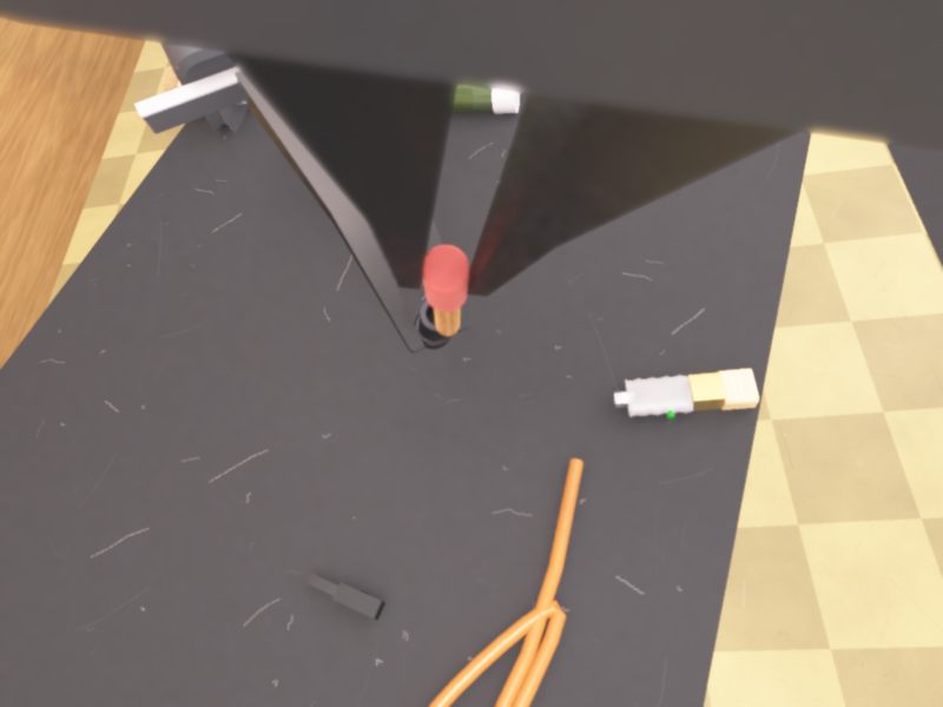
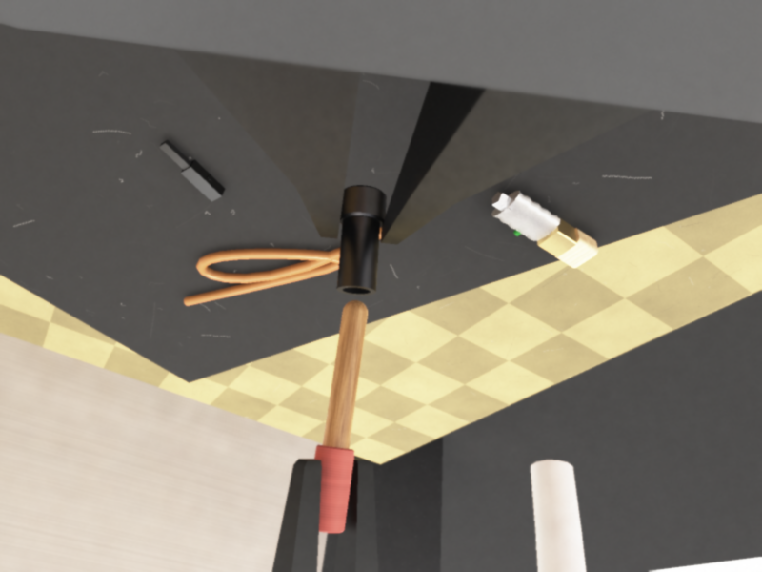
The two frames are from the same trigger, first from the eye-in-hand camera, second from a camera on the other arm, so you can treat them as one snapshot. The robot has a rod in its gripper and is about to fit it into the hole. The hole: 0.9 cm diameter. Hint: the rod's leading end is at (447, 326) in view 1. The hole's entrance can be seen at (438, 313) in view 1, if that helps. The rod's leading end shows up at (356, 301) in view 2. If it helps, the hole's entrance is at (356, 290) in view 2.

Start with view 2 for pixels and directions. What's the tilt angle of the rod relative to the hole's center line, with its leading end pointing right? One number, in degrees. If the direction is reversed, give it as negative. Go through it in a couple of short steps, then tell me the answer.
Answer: Leading end at (356, 301)
50 mm back along its center line: (334, 457)
If it were straight, that would be at (345, 458)
The difference has a component of 11.1 px left
At about 3.26 px/mm, that's 11.1 / 3.26 = 3.4 mm
Its tail end leans asin(3.4 / 50) = 4° that way, so its leading end points right
So: 4
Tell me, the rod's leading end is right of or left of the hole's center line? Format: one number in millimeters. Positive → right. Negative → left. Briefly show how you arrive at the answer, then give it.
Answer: Leading end at (356, 301), hole at (356, 290)
Gap along the axis ≈ 2.1 mm
Pushed straight in, it lands at (357, 295)
Its miss has a component of 1.2 px right
Scale that way ≈ 3.05 px/mm
Offset = 1.2 / 3.05 = 0.4 mm
So: 0.4
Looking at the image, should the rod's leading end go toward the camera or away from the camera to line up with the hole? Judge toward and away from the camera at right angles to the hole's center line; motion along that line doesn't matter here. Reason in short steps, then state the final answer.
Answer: View 2: leading end at (356, 301), hole at (356, 290)
View 1: leading end at (447, 326), hole at (438, 313)
Let g be the gap along the axis, d the offset away from view 2's camera, and s the offset to the right in view 2
s ≈ 0.4 mm
In view 2 it looks 3.4 mm out along the axis: 0.97 g + 0.22 d = 3.4
In view 1 it looks -3.4 mm out along the axis: 0.22 g - 0.68 d + 0.7 s = -3.4
Solving: g = 2.1 mm, d = 6.1 mm
So: Toward
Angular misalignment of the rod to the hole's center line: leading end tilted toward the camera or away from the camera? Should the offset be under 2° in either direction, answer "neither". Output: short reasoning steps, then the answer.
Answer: If it were straight, the rod would be seen about 78° from end-on
It's seen about 75° from end-on
Its tail end leans 78 - 75 = 3° toward the camera, so its leading end points away from the camera
So: Away
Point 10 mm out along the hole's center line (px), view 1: (440, 307)
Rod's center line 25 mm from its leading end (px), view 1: (447, 310)
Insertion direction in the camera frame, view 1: [-0.12, 0.15, 0.98]
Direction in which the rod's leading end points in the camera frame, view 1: [-0.03, 0.17, 0.99]
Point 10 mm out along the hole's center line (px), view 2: (354, 321)
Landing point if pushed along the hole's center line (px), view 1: (447, 327)
